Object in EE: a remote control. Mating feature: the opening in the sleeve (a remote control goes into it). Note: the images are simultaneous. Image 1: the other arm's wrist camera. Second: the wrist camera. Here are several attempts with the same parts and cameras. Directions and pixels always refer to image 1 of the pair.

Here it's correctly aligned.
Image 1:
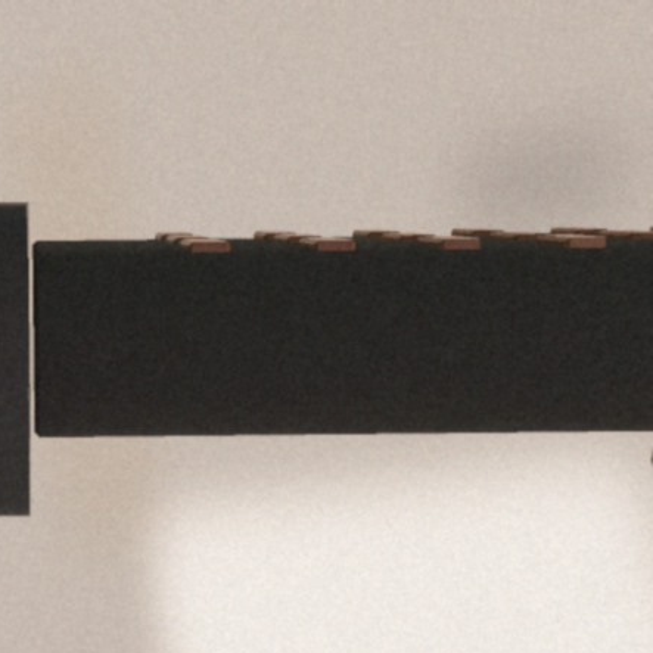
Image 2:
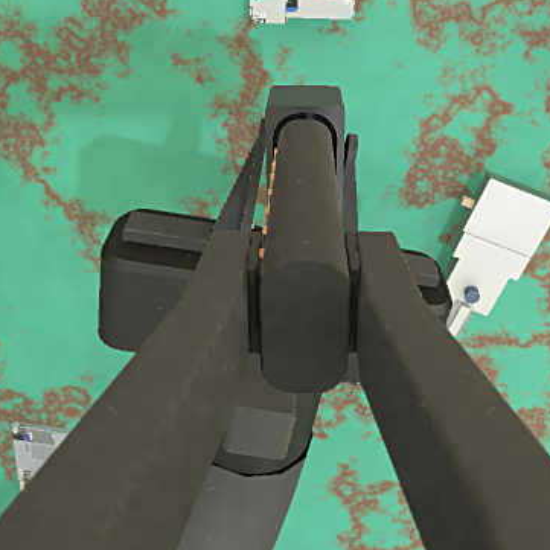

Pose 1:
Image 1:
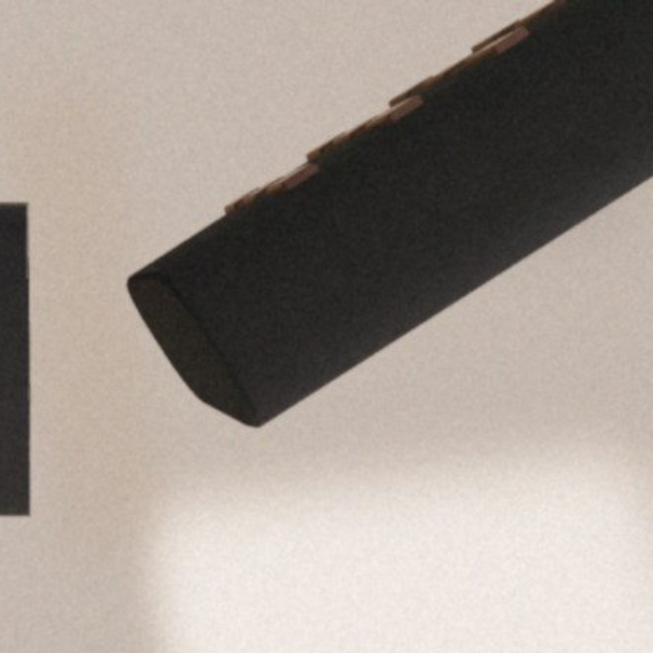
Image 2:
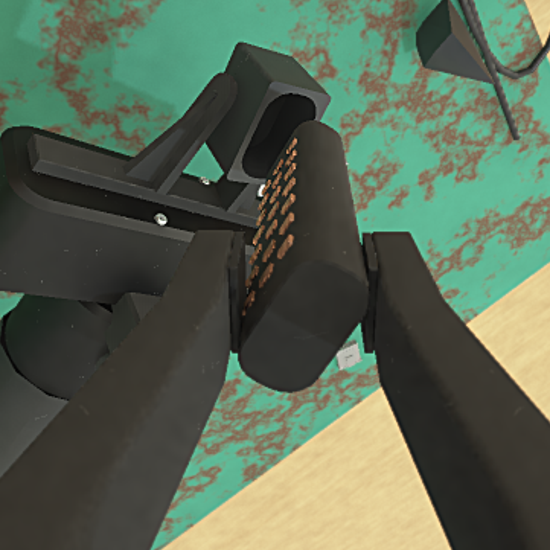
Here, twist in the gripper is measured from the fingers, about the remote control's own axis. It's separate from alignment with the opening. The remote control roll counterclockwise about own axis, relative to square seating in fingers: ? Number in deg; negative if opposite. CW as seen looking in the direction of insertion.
-31
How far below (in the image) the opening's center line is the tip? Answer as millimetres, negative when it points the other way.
+2.2
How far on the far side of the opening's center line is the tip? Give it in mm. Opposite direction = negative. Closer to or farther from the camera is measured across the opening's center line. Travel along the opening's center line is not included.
+0.4
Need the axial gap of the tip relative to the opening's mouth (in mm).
16.9 mm

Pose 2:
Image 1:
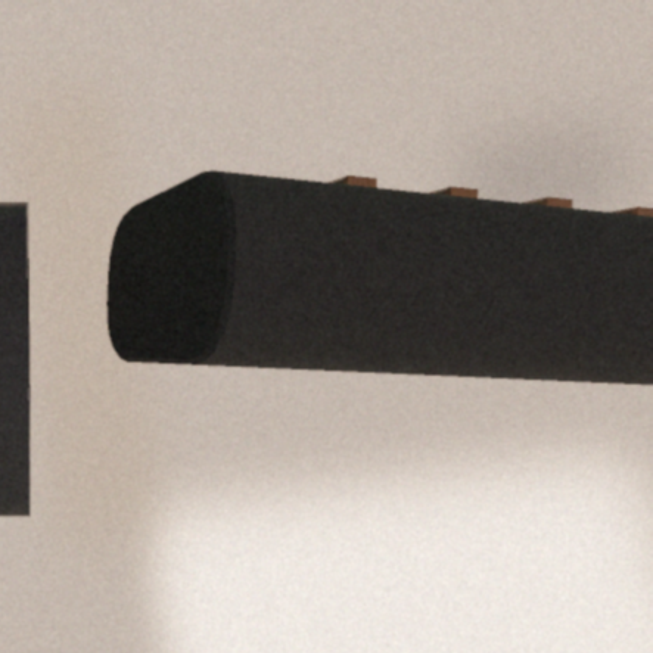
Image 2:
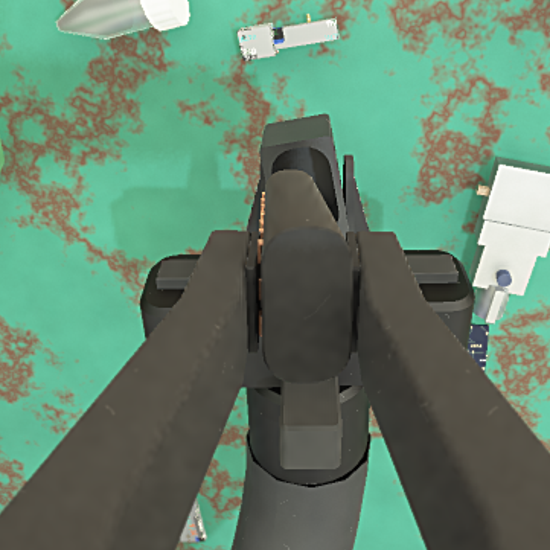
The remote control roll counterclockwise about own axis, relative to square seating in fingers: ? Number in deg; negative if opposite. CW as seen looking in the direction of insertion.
0
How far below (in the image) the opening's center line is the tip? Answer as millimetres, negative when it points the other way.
-5.7
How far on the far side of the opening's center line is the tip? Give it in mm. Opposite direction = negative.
-2.5
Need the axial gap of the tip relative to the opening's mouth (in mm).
13.7 mm

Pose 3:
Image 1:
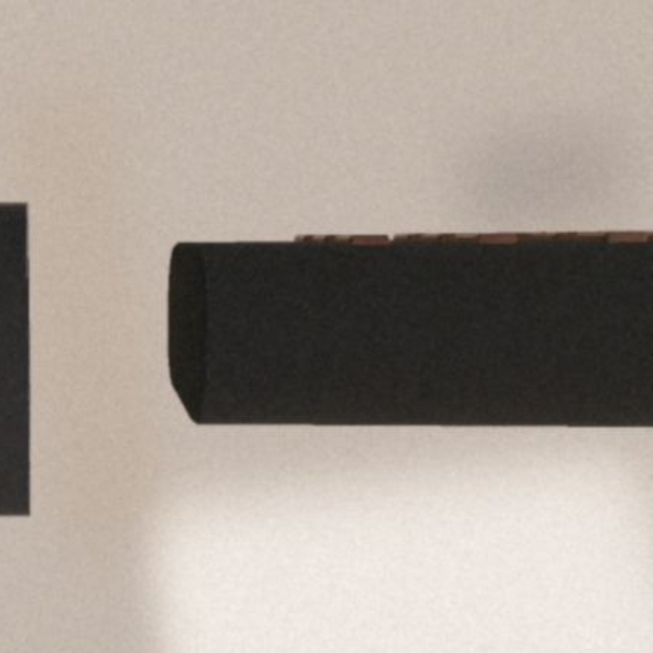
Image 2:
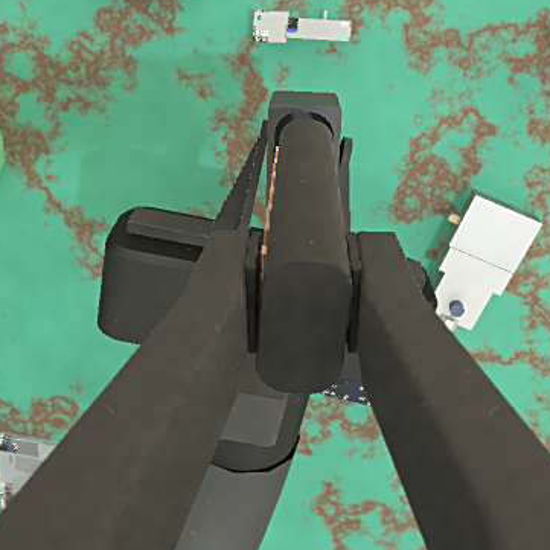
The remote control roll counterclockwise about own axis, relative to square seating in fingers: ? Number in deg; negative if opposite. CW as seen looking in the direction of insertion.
-5
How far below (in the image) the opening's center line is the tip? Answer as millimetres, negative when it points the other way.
-0.3
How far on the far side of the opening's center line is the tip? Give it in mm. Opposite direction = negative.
+3.1
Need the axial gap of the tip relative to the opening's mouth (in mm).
17.5 mm

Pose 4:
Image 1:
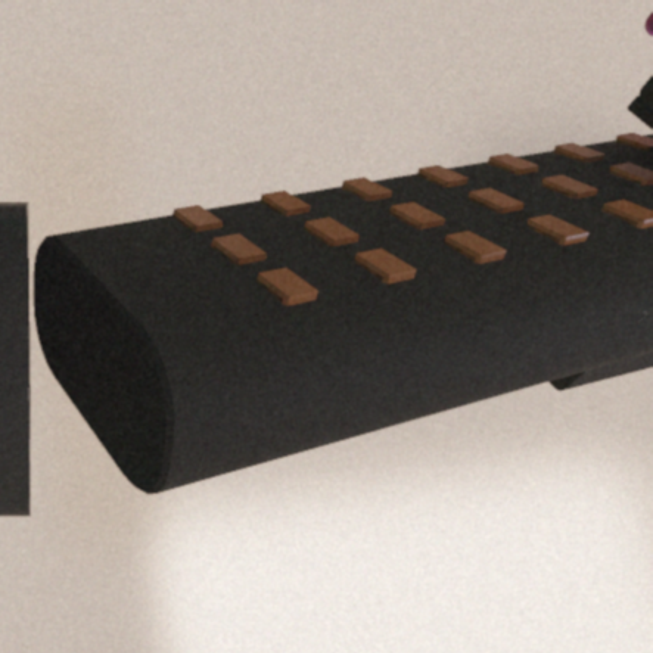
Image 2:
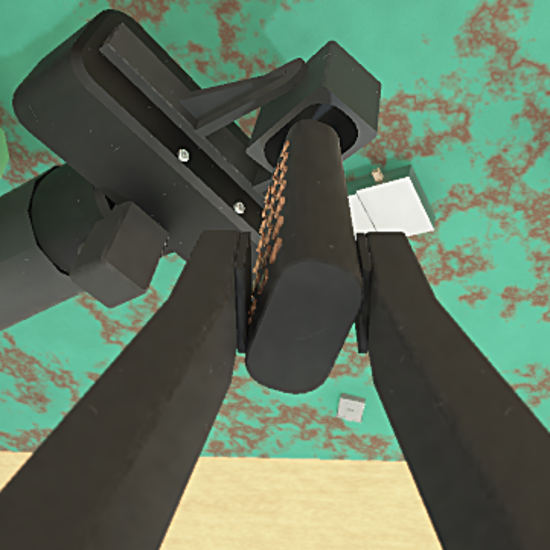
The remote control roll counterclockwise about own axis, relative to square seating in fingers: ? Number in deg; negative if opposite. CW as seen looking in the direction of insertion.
-20
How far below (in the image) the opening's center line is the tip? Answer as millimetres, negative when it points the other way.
+3.0
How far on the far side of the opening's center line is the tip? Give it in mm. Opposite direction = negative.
-3.9
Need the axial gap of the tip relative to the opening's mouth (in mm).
6.3 mm
